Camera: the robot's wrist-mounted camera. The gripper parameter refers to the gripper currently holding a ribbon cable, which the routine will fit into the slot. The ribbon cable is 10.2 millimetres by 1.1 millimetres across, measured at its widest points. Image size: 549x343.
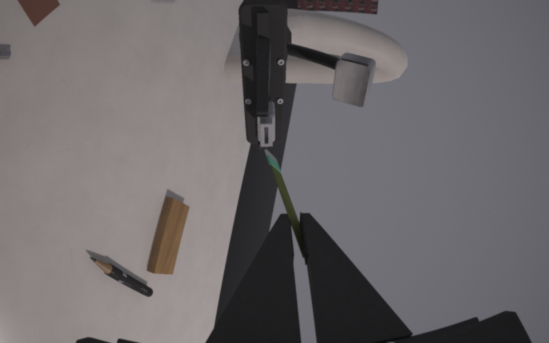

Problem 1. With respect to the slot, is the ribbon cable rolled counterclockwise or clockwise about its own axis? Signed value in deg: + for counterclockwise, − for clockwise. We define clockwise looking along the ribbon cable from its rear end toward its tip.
30.9
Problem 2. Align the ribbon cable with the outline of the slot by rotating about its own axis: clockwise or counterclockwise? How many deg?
Clockwise, 30.9°
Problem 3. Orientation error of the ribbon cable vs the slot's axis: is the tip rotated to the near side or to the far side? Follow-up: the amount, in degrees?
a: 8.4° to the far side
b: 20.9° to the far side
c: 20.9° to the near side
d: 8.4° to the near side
d
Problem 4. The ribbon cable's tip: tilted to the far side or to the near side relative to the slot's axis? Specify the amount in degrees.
Near side, 8.4°
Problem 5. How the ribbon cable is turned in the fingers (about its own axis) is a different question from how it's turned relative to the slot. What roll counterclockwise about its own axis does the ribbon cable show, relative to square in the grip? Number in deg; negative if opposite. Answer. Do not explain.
29.8
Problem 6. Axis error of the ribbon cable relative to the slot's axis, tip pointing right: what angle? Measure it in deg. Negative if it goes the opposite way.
-14.4
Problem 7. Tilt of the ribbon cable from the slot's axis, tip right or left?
Left
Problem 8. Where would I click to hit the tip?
[270, 154]
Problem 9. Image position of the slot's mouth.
[266, 135]
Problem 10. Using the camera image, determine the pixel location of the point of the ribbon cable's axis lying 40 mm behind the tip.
[294, 222]
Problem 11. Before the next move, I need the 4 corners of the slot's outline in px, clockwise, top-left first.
[264, 127], [268, 127], [268, 143], [264, 143]
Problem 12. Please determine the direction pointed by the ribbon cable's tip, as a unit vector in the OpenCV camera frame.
[-0.27, -0.76, 0.59]
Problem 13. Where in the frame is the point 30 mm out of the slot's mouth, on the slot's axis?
[266, 172]
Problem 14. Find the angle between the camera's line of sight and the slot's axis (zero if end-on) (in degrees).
36.2°
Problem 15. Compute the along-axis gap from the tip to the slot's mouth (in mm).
17 mm
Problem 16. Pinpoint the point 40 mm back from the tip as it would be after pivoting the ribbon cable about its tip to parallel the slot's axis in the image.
[271, 218]
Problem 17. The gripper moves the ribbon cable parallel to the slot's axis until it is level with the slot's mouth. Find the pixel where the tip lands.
[269, 134]
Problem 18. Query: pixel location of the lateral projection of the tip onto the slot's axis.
[266, 155]
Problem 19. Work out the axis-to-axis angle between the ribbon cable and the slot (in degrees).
16.6°
